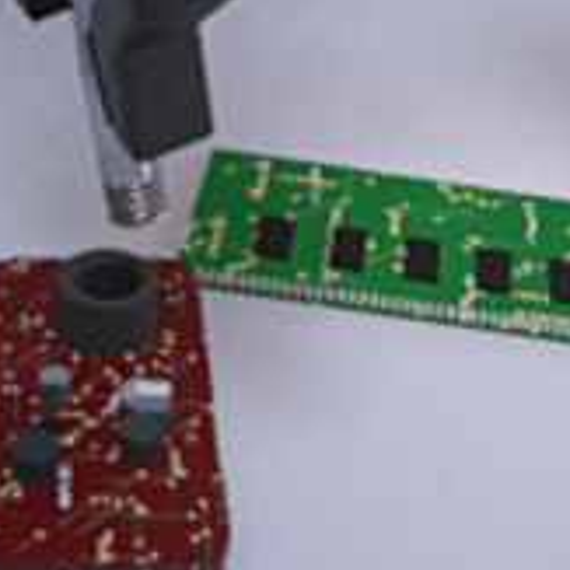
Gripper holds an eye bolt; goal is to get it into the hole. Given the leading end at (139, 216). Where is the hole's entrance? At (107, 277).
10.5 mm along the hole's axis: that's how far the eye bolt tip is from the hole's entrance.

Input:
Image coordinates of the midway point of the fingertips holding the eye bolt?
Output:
(104, 56)
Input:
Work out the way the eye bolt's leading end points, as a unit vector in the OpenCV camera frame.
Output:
[0.18, 0.90, 0.40]
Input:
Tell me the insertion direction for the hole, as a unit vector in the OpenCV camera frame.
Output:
[-0.01, 0.82, 0.57]
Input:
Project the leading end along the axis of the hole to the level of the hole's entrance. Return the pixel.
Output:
(137, 270)
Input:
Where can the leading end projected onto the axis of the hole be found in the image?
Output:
(108, 222)
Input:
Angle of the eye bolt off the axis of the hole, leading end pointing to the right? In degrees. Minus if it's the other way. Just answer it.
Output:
12
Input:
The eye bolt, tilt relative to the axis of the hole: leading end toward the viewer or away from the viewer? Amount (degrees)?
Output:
Toward, 10°
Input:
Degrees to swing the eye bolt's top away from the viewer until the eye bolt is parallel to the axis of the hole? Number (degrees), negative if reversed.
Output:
-10
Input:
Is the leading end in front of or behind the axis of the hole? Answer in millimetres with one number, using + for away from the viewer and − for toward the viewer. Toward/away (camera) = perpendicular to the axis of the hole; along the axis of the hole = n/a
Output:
2
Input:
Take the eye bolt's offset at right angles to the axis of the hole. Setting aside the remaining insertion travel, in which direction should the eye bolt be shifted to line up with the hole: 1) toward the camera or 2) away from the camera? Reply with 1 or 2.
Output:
1
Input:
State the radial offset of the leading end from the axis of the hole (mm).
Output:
5 mm
